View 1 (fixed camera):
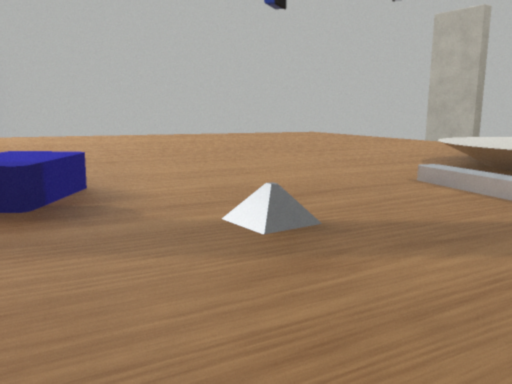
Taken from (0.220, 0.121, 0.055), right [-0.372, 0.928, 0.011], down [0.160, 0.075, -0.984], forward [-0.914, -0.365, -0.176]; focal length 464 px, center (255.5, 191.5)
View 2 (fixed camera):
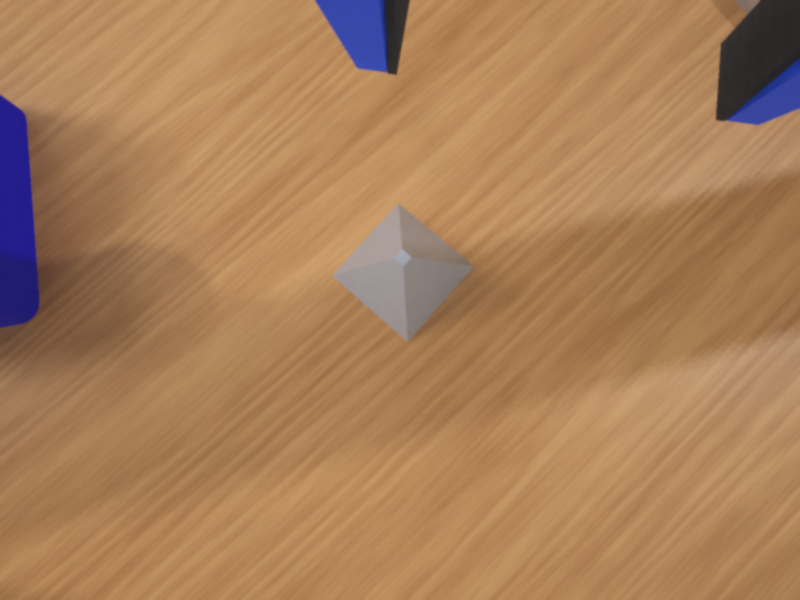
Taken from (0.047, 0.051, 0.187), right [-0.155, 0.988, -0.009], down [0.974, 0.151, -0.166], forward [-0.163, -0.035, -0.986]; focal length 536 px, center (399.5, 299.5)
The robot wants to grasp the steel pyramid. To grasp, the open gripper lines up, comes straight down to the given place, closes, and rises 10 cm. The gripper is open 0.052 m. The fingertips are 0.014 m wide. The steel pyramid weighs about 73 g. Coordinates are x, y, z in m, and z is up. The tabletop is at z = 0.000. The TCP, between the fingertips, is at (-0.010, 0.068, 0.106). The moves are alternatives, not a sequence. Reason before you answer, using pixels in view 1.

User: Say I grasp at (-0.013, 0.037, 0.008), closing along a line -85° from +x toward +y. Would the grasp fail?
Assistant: Open fingertips: (225, 195) and (318, 201)
Their height above the table: 0.008 m
Way in: clear.
The fingers overlap it by 0.003 m from their tips.
They meet a corner or a slope.
That's too steep for friction to hold.
Answer: Yes

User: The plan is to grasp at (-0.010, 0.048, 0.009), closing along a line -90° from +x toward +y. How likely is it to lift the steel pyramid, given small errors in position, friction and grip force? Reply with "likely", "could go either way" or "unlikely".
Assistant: Open fingertips: (242, 194) and (336, 202)
Their height above the table: 0.009 m
Way in: clear.
The fingers overlap it by 0.004 m from their tips.
They meet a corner or a slope.
That's too steep for friction to hold.
Answer: unlikely
